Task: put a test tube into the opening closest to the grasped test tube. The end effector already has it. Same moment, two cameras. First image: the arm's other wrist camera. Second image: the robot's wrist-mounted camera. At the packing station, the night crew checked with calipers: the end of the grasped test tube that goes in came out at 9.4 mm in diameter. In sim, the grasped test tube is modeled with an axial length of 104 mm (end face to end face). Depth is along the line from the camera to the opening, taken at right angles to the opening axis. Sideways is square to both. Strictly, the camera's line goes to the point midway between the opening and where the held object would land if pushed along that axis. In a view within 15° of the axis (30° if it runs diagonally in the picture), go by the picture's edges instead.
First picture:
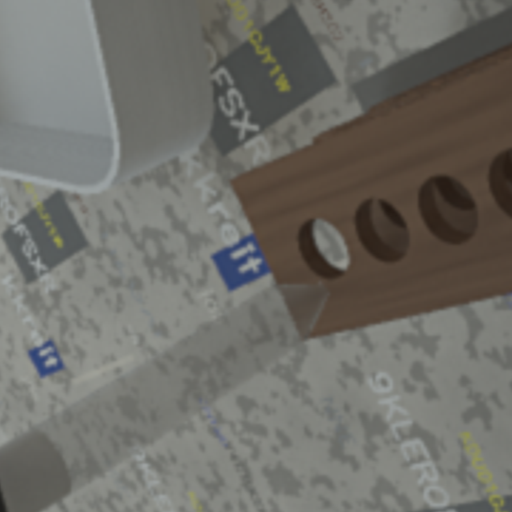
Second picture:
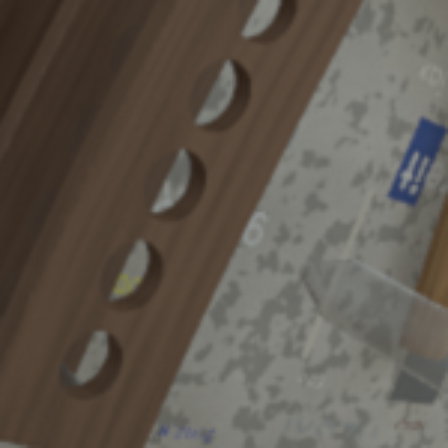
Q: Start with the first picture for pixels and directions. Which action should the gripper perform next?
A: It's lined up and straight, so push it straight in.
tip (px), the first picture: [322, 291]
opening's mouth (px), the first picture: [447, 209]
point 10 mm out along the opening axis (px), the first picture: [413, 232]
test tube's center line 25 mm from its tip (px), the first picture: [202, 368]
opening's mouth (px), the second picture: [175, 186]
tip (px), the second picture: [305, 269]
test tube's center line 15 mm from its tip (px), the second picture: [376, 311]
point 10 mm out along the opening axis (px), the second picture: [210, 207]
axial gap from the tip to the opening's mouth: 34 mm
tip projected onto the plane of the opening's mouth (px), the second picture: [175, 189]
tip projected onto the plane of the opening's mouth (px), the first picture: [448, 207]

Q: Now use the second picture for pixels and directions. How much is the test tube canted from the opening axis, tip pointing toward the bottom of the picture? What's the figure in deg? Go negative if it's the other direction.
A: 0
